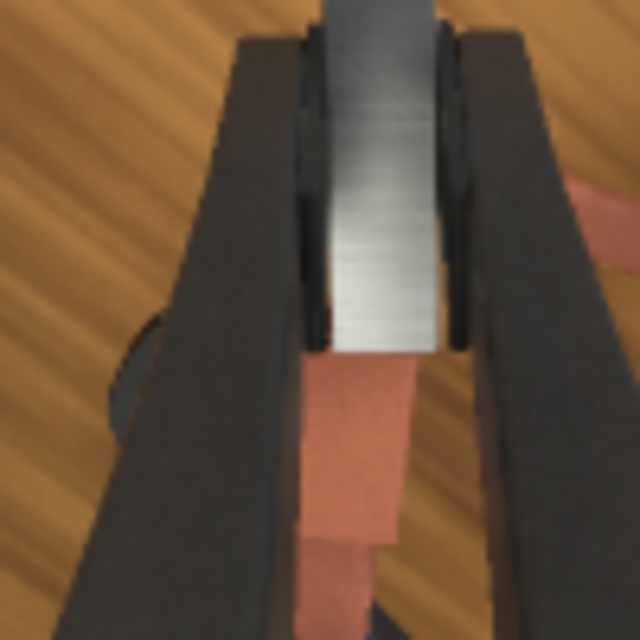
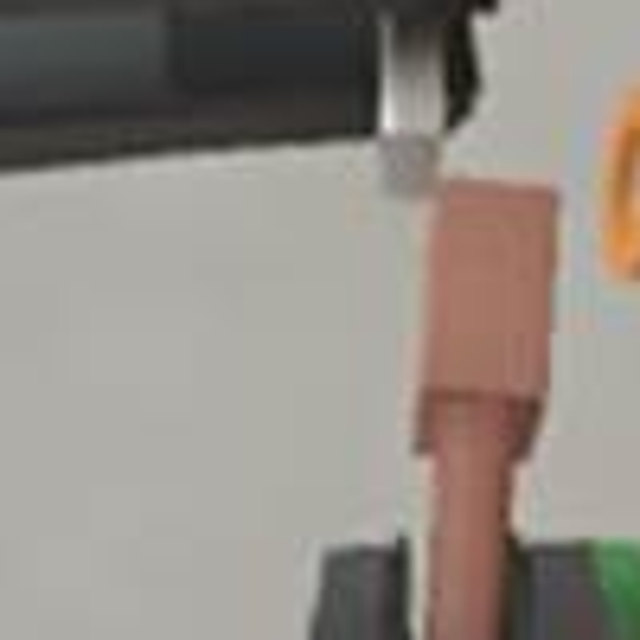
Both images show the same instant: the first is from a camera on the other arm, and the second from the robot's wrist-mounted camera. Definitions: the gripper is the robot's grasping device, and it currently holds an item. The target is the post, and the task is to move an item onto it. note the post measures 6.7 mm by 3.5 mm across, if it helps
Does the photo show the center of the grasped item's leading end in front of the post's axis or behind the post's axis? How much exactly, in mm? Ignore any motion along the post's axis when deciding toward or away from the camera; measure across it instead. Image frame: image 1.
5.4 mm behind

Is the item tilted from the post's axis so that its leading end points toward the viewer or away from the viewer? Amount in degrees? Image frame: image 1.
4° away

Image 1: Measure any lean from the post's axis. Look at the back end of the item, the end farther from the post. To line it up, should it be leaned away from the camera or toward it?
Away

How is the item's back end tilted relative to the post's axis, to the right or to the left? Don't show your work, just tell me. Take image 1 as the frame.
Left

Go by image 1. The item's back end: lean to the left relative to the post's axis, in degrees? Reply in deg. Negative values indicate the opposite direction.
7

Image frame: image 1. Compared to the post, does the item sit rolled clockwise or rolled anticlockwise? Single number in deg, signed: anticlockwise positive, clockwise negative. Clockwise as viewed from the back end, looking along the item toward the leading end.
1
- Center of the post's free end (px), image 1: [386, 337]
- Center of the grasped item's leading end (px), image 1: [339, 319]
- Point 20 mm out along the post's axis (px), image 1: [392, 602]
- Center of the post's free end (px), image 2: [411, 167]
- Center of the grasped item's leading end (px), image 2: [490, 221]
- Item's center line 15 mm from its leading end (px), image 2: [475, 442]
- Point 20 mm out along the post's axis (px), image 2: [415, 452]
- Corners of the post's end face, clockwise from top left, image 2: [385, 131], [444, 133], [435, 201], [379, 199]
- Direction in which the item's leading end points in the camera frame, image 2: [0.07, -0.96, 0.28]
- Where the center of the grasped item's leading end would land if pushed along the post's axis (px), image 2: [489, 202]
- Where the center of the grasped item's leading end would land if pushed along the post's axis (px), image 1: [338, 299]

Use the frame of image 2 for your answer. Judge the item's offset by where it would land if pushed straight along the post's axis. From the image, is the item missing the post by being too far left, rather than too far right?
No
